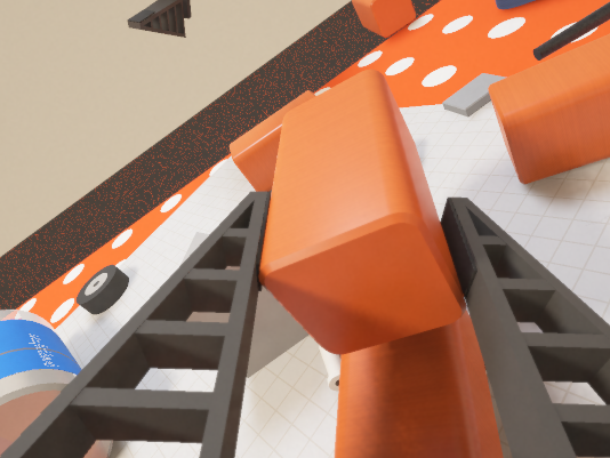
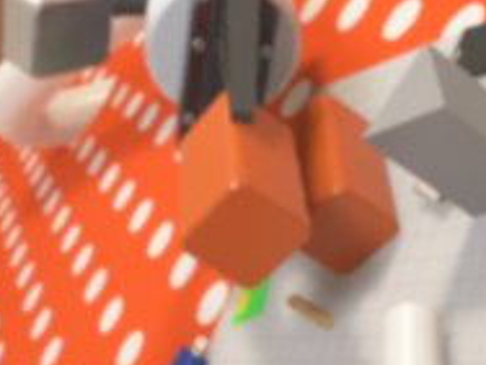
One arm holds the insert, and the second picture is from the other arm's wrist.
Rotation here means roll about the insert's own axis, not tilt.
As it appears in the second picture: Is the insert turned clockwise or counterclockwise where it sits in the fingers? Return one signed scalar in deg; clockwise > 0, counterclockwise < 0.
30.9
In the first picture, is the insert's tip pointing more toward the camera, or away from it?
away
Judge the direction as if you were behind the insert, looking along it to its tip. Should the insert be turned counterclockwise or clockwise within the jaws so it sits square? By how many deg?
clockwise, 30.9°
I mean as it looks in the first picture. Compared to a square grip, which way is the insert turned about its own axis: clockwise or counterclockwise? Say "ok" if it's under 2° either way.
counterclockwise
